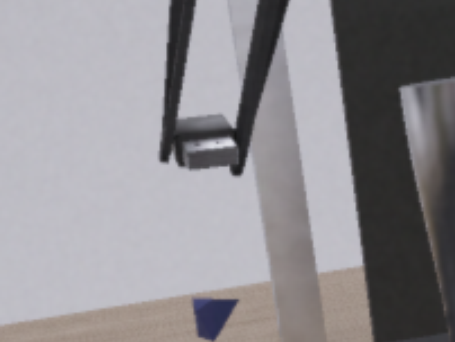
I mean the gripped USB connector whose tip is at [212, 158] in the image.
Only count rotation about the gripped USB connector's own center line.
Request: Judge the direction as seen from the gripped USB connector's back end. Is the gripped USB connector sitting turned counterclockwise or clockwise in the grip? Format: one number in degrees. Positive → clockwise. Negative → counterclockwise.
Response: 17
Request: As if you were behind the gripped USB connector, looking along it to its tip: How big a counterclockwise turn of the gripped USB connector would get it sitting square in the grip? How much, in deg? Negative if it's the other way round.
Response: 17
